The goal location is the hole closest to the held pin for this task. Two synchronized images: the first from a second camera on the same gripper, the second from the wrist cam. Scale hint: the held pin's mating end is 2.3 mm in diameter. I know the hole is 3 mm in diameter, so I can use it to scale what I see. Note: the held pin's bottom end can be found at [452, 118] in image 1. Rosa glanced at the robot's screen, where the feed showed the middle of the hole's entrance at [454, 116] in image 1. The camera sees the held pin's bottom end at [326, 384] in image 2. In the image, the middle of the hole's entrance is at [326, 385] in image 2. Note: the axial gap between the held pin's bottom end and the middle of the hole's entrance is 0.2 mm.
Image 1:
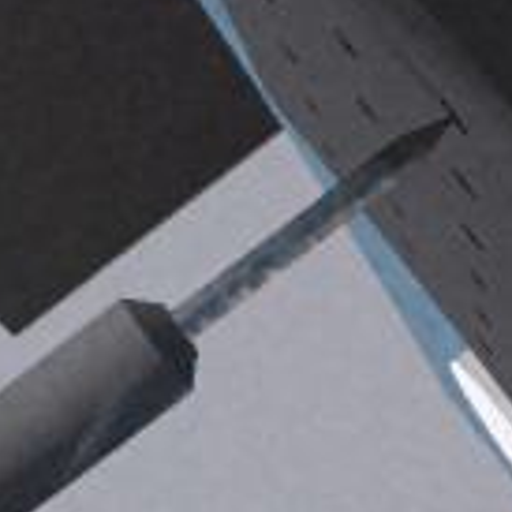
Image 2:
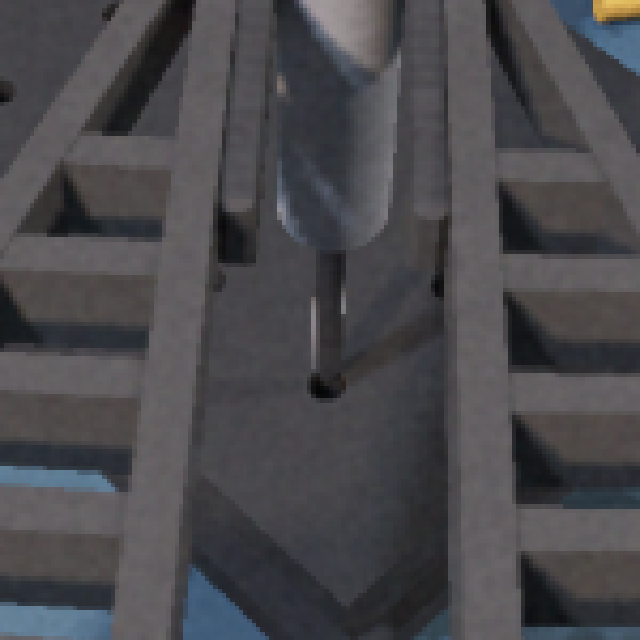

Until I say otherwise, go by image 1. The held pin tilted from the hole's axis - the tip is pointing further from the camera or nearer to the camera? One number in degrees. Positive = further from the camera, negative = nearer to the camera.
0
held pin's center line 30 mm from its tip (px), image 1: [94, 392]
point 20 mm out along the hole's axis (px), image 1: [216, 299]
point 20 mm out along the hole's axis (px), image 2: [331, 246]
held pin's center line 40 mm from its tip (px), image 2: [338, 66]
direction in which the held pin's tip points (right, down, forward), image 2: [-0.01, 0.71, 0.71]
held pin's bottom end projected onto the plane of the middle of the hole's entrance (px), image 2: [326, 385]
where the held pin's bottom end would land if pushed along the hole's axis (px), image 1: [454, 116]
